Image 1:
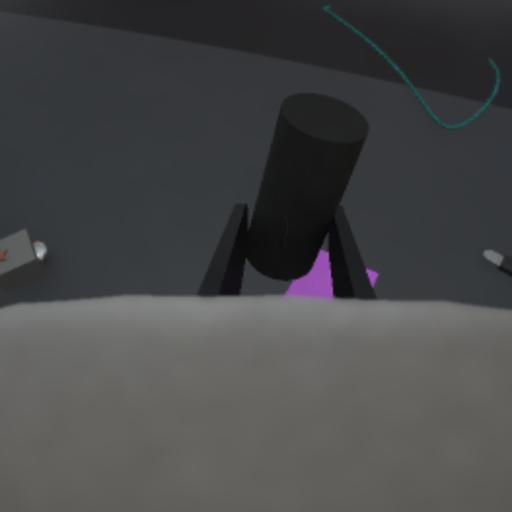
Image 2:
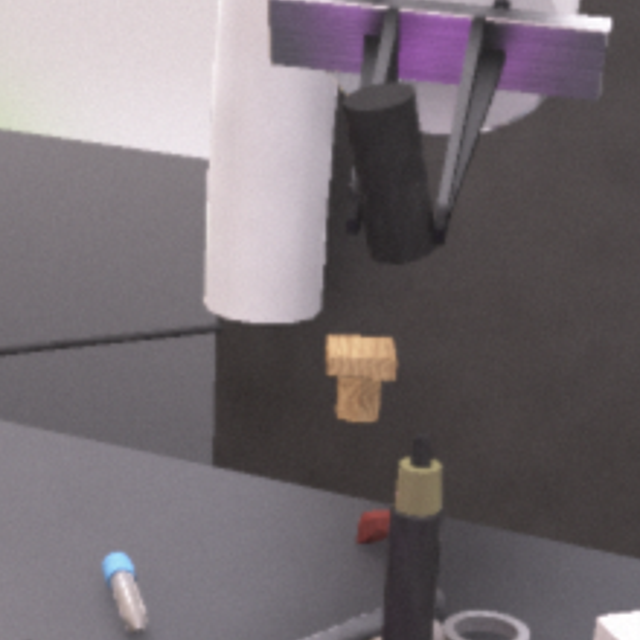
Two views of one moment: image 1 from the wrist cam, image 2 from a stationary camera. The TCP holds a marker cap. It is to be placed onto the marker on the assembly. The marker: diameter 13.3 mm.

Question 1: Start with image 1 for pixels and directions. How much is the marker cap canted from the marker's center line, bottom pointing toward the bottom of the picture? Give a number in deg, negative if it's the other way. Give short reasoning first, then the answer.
Bottom at (279,253)
30 mm back along its center line: (312,157)
If it were straight, that would be at (283,178)
The difference has a component of 24.8 px toward the top of the picture
At about 3.88 px/mm, that's 24.8 / 3.88 = 6.4 mm
Its rear end leans asin(6.4 / 30) = 12° that way, so its bottom points toward the bottom of the picture
Answer: +12
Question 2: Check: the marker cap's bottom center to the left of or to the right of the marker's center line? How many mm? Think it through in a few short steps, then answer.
Bottom at (279,253), marker at (253,415)
Gap along the axis ≈ 61.0 mm
Pushed straight on, it lands at (275,330)
Its miss has a component of 21.1 px right
Scale that way ≈ 2.9 px/mm
Offset = 21.1 / 2.9 = 7.3 mm
Answer: right, 7.3 mm
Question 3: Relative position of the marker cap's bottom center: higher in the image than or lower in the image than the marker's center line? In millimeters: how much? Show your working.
Bottom at (279,253), marker at (253,415)
Gap along the axis ≈ 61.0 mm
Pushed straight on, it lands at (275,330)
Its miss has a component of 85.6 px toward the top of the picture
Scale that way ≈ 2.65 px/mm
Offset = 85.6 / 2.65 = 32.3 mm
Answer: higher, 32.3 mm
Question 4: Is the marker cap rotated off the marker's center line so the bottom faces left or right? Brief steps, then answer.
Bottom at (279,253)
30 mm back along its center line: (312,157)
If it were straight, that would be at (283,178)
The difference has a component of 29.7 px right
At about 5.07 px/mm, that's 29.7 / 5.07 = 5.9 mm
Its rear end leans asin(5.9 / 30) = 11° that way, so its bottom points left
Answer: left
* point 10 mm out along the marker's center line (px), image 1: (252,412)
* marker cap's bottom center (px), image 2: (403,249)
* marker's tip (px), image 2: (423,435)
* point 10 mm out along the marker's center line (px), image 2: (425,402)
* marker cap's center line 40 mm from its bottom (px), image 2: (378,97)
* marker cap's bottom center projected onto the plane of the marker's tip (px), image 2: (387,473)
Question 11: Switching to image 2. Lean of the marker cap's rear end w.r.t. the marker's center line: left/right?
left
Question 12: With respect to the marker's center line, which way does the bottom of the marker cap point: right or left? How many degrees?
right, 12°
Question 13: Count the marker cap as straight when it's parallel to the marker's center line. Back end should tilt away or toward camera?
away
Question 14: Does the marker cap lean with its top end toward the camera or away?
toward
